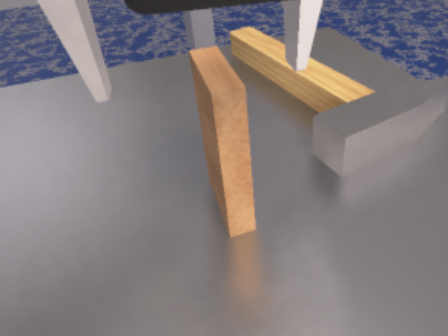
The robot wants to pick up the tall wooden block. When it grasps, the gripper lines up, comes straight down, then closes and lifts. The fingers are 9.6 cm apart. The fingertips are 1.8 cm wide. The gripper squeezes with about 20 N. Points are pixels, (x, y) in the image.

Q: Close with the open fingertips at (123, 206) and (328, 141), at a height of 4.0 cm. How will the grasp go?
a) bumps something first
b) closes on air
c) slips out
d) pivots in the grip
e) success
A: e
